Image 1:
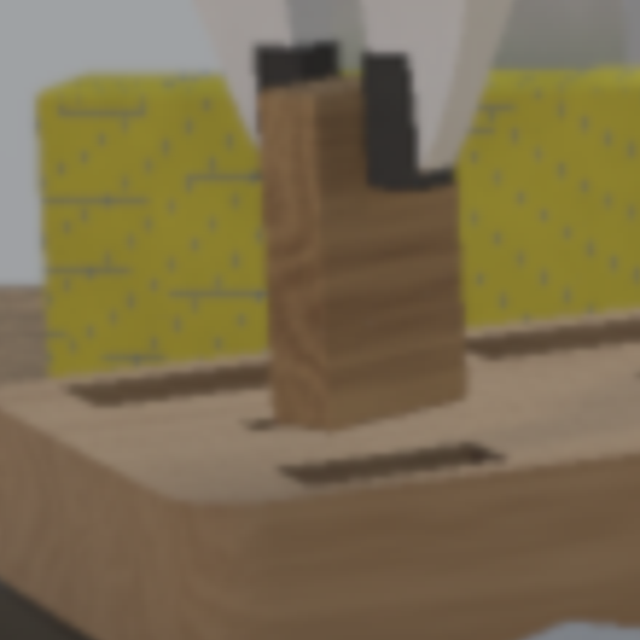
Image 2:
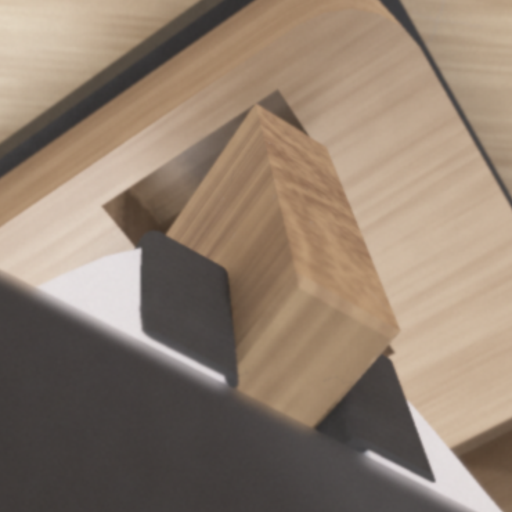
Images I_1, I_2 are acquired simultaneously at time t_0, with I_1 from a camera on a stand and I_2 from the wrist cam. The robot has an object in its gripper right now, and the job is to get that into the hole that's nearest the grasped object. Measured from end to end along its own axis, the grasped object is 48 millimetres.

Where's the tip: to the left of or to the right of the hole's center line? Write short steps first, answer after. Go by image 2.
Tip at [233, 203], hole at [215, 188]
Gap along the axis ≈ 7.6 mm
Pushed straight in, it lands at [231, 182]
Its miss has a component of 16.1 px to the right
Scale that way ≈ 6.64 px/mm
Offset = 16.1 / 6.64 = 2.4 mm
Answer: Right
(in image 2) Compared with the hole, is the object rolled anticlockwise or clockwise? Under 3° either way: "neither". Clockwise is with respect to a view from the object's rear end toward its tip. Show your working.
Across its tip, its midline runs from [204, 186] to [263, 220]
Matched to the hole, that would run from [214, 177] to [253, 229]
So it's rolled about 23° anticlockwise
Answer: Anticlockwise
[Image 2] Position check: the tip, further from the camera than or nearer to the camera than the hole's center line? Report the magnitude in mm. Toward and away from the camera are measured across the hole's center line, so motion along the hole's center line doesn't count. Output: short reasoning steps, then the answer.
Image 2: tip at [233, 203], hole at [215, 188]
Image 1: tip at [371, 413], hole at [391, 464]
Let g be the gap along the axis, d the offset away from image 2's camera, and s the offset to the right in image 2
s ≈ 2.4 mm
In image 2 it looks 2.4 mm out along the axis: 0.4 g + 0.91 d - 0.02 s = 2.4
In image 1 it looks 7.4 mm out along the axis: 0.98 g + 0.2 d + 0.02 s = 7.4
Solving: g = 7.6 mm, d = -0.7 mm
Answer: Nearer, 0.7 mm
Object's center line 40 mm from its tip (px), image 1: [358, 137]
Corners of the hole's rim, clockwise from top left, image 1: [269, 468], [471, 442], [513, 459], [307, 486]
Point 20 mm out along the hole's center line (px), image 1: [384, 326]
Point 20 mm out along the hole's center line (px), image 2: [221, 249]
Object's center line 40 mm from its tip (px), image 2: [255, 365]
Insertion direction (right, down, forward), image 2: [-0.01, -0.49, 0.87]
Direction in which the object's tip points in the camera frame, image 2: [-0.01, -0.49, 0.87]
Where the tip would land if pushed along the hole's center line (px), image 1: [374, 465]
